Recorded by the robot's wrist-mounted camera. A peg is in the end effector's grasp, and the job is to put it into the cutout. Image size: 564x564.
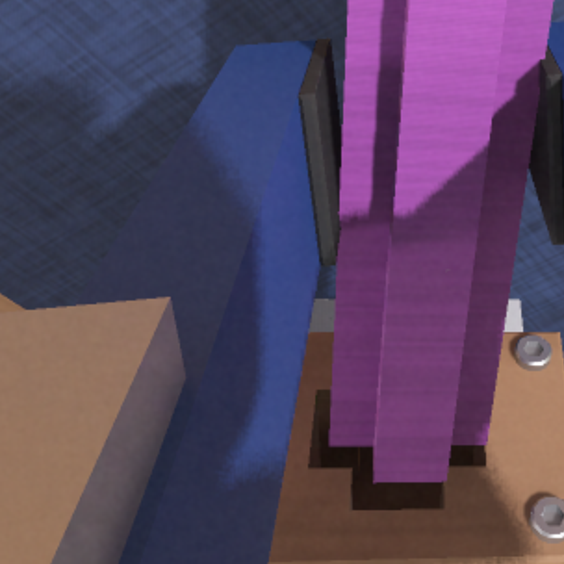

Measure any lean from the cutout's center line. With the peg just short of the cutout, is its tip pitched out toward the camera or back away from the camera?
Out toward the camera
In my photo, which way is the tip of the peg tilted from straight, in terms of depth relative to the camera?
Toward the camera
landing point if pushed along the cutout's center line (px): x=407, y=432
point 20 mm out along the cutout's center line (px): x=401, y=347
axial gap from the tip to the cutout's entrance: 2 mm
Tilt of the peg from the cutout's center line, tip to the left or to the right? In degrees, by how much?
left, 2°
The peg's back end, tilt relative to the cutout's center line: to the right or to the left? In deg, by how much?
right, 2°
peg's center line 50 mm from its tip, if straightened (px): x=417, y=189
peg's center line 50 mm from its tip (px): x=433, y=148
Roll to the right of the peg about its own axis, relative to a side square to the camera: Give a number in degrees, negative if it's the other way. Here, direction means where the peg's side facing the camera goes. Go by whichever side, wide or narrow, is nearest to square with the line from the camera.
+6
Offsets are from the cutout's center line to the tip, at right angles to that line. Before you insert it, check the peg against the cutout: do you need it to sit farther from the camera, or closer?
Farther
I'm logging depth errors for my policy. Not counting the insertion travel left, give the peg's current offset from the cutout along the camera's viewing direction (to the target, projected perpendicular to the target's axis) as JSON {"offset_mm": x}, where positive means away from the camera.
{"offset_mm": -1}
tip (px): x=407, y=423
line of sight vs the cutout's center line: 33°
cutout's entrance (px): x=399, y=426
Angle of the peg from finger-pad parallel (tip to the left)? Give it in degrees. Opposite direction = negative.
+9
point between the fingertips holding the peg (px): x=433, y=105
